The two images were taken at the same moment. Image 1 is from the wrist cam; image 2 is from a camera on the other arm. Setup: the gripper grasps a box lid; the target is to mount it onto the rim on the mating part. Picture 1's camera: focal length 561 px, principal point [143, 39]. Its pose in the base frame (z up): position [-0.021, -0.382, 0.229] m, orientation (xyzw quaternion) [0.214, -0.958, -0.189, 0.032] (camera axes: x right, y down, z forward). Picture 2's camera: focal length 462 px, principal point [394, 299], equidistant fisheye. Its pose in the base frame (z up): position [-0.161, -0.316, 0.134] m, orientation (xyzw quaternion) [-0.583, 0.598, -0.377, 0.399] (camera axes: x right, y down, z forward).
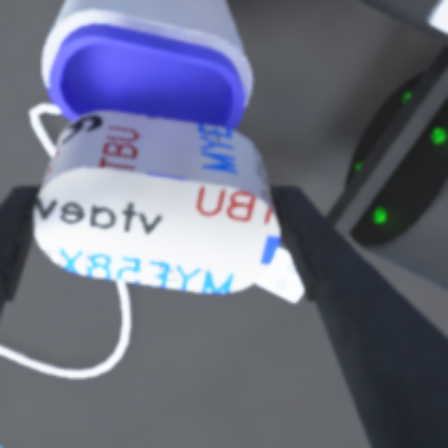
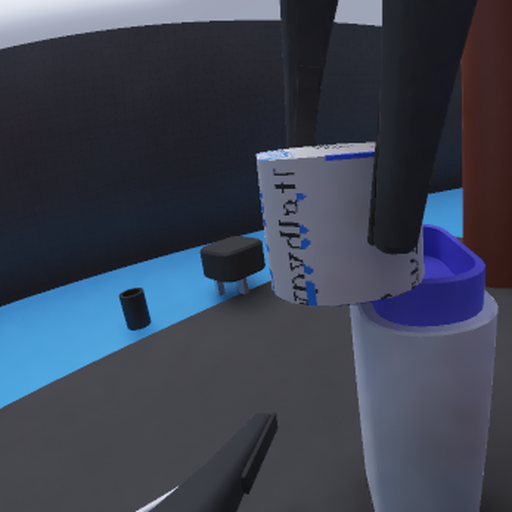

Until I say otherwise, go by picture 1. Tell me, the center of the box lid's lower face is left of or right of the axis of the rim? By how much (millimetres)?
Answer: right, 3 mm
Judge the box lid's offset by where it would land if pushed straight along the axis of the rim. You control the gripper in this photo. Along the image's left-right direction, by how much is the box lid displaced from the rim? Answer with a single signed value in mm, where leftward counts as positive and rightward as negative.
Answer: -3 mm
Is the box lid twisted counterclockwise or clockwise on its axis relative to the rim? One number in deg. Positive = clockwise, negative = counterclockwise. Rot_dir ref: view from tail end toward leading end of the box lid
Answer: -6
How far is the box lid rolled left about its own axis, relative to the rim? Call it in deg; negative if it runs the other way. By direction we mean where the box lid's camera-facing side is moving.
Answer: 6
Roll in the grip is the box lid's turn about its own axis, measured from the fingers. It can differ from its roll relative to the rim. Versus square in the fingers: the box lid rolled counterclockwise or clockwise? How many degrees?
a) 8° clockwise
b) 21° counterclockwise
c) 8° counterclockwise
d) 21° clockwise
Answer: a
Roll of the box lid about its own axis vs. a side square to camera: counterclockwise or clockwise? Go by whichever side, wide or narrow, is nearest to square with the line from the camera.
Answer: clockwise
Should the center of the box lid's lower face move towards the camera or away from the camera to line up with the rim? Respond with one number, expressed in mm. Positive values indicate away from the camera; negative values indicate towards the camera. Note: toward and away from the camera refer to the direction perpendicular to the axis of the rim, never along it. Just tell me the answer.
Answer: -22
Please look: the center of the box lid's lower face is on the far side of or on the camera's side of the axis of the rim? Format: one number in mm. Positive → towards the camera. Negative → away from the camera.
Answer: -22
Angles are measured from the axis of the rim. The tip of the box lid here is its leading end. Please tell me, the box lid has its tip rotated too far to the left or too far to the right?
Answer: Too far to the right.
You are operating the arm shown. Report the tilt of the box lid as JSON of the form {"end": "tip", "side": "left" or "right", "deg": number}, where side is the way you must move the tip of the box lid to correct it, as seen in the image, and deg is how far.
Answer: {"end": "tip", "side": "left", "deg": 2}
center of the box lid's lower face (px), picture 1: [158, 167]
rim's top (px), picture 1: [146, 94]
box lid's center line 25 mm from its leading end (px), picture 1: [155, 230]
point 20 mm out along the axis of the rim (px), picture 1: [145, 135]
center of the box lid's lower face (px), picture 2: [335, 261]
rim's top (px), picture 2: [413, 247]
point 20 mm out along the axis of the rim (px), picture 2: [411, 169]
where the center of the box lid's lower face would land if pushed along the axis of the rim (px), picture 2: [336, 266]
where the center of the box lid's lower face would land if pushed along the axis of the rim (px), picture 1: [158, 165]
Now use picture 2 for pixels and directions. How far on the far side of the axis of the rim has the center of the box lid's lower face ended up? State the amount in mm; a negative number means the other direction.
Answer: -11
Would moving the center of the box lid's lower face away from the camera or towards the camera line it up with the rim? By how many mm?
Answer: away, 11 mm
